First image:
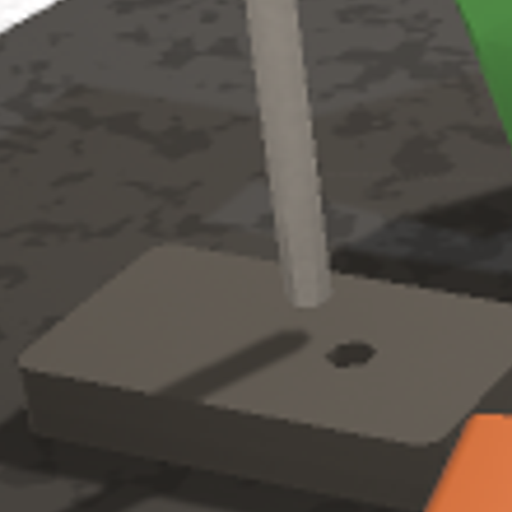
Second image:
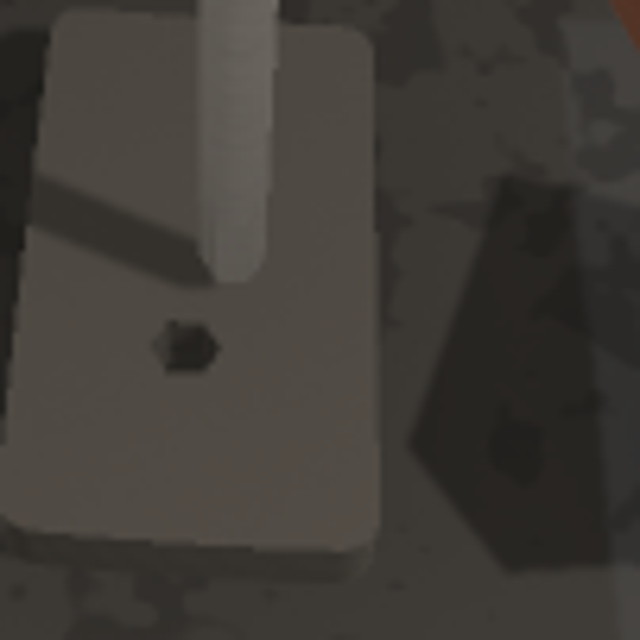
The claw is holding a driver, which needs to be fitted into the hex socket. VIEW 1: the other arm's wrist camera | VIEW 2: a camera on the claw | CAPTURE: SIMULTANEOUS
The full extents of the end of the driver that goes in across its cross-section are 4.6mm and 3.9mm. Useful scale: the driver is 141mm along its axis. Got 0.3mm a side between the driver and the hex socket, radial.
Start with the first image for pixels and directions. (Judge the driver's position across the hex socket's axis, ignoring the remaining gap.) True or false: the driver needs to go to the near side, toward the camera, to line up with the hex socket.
True
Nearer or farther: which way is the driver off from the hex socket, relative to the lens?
Farther
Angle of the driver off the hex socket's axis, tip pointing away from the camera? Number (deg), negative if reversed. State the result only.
+2
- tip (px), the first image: (309, 298)
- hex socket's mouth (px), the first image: (350, 354)
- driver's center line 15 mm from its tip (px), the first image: (292, 168)
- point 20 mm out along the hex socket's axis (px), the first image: (327, 177)
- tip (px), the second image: (232, 260)
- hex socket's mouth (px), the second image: (185, 347)
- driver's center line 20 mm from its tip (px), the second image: (235, 130)
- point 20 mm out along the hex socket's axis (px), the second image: (189, 224)
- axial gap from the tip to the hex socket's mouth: 4 mm
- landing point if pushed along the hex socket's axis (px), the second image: (231, 281)
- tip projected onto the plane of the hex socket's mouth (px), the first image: (313, 329)
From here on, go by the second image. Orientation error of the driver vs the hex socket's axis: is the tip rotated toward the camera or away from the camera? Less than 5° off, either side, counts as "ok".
ok
